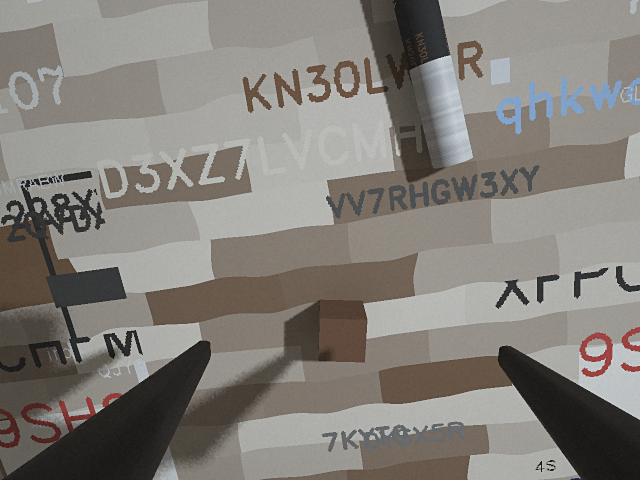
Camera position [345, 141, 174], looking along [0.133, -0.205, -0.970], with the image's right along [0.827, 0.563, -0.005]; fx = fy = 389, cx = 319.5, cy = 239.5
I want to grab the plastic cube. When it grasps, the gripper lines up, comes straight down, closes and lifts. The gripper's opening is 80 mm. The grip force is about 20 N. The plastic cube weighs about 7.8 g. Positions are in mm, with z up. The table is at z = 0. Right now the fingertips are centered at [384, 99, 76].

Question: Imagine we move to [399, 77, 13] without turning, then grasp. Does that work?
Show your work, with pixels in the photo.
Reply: Open fingertips: [254, 330] and [431, 333]
Their height above the table: 13 mm
Way in: clear.
The fingers overlap it by 8 mm from their tips.
Width at the pads: 20 mm
Once gripped, the pads press on it head-on.
Weight: about 7.8 g
Center of mass: [341, 329], 0 mm horizontally from the middle of where it's gripped
The pads can hold that.
Answer: Yes.

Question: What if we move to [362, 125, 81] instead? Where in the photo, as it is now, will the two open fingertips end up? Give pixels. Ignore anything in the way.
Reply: [181, 236] and [507, 241]

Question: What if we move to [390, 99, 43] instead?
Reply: [250, 310] and [470, 313]

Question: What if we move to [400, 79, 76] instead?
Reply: [222, 427] and [494, 432]

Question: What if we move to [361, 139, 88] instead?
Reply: [196, 189] and [561, 196]
